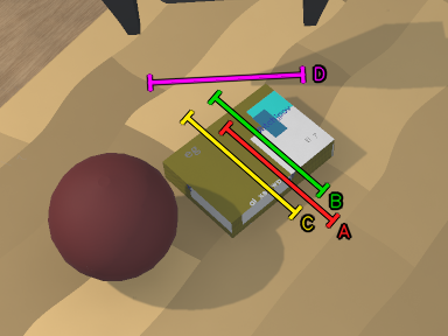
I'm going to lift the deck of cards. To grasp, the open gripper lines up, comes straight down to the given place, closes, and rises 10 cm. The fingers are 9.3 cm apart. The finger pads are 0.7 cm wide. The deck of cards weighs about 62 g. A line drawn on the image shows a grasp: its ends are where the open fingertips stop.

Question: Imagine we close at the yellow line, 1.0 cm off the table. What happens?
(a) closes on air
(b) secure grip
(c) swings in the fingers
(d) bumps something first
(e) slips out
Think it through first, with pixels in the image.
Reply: Open fingertips: (187, 117) and (295, 212)
Way in: clear.
The fingers overlap it by 0.6 cm from their tips.
Width at the pads: 5.7 cm
Once gripped, the pads press on it head-on.
Weight: about 62 g
Center of mass: (249, 158), 0.8 cm horizontally from the middle of where it's gripped
The pads can hold that.
Answer: b
